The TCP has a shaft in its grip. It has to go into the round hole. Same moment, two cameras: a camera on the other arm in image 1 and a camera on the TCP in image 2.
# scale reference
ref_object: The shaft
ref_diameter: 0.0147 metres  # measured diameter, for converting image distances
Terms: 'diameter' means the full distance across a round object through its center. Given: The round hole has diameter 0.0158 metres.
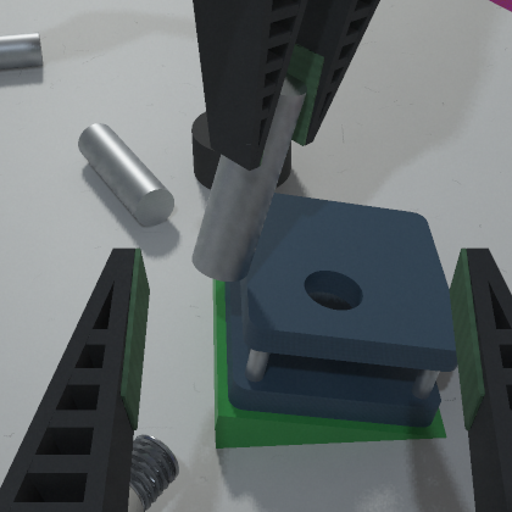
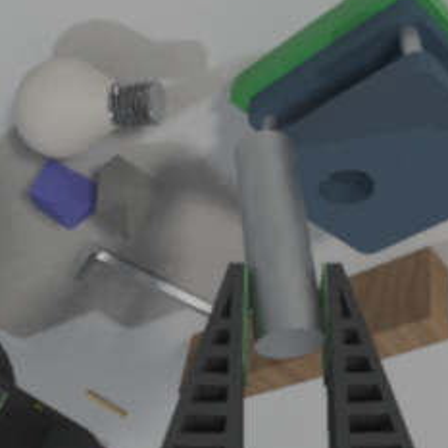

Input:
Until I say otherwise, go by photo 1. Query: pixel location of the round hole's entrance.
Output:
(333, 289)
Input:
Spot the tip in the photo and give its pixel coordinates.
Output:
(220, 264)
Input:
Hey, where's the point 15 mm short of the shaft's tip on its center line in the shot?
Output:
(235, 214)
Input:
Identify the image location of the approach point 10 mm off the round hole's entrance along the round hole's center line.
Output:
(343, 260)
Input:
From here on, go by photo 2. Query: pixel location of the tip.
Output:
(264, 150)
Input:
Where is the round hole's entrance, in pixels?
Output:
(346, 188)
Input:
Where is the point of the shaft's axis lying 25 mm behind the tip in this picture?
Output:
(276, 236)
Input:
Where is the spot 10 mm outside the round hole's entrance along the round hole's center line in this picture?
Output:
(349, 218)
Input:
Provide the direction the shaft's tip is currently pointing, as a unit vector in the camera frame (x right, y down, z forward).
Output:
[-0.11, -0.84, 0.53]
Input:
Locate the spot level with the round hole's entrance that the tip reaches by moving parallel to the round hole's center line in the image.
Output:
(264, 135)
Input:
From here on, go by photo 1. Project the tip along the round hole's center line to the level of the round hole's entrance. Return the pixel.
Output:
(216, 279)
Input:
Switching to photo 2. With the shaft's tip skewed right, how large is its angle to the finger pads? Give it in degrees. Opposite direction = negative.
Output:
-6.3
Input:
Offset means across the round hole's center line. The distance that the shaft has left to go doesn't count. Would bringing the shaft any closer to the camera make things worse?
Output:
Yes
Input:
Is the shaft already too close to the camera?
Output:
Yes
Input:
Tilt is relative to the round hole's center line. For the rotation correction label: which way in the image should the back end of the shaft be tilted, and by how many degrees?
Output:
Left, 6.3°
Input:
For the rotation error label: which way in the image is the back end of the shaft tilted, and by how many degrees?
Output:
Right, 6.3°
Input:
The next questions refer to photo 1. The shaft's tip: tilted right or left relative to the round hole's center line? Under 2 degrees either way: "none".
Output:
Left
